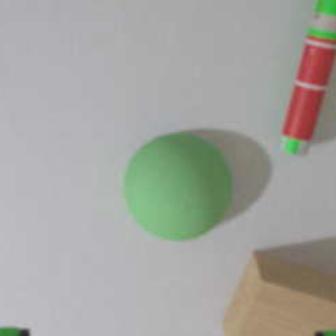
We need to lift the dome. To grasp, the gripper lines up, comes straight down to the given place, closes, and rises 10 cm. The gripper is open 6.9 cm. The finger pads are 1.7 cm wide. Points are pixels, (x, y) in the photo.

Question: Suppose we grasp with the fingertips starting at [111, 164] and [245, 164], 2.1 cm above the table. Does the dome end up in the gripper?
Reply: No.
